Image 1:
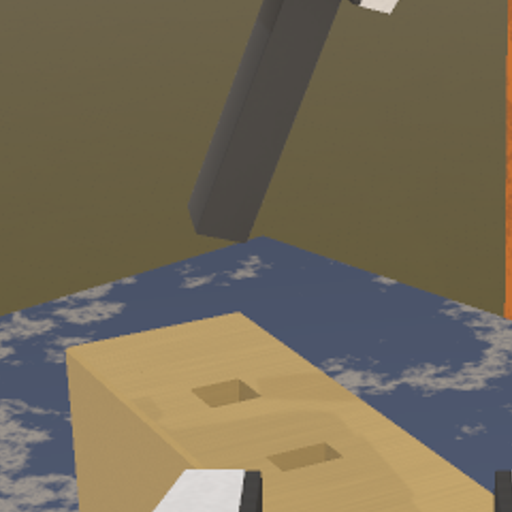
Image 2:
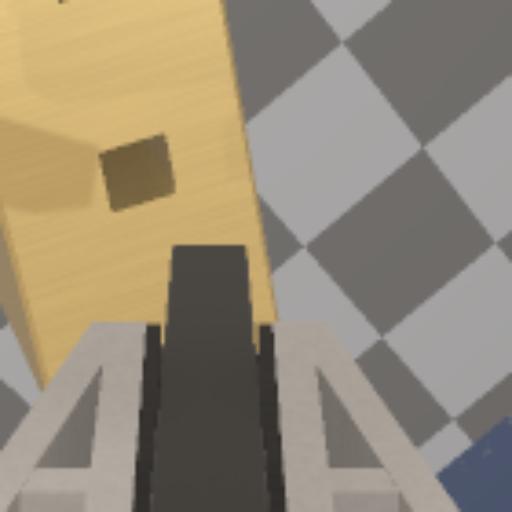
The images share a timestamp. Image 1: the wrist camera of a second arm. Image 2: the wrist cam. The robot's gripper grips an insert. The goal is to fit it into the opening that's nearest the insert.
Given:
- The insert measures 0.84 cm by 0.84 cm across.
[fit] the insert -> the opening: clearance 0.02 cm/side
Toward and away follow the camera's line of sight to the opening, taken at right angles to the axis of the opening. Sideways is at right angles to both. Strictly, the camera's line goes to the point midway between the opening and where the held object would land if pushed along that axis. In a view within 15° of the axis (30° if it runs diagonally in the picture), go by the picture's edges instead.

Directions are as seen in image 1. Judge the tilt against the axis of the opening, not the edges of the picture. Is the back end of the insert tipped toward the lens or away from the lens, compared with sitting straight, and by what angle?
Toward the lens, 11°
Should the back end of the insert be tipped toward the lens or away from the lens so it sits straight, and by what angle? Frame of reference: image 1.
Away from the lens, 11°
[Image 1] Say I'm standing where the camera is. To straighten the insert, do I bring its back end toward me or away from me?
Away
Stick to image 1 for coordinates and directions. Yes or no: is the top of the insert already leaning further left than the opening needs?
no
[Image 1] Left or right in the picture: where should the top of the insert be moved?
Left
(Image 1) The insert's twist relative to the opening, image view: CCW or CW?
CW
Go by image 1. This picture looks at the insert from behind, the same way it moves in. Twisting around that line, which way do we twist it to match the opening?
Counterclockwise.
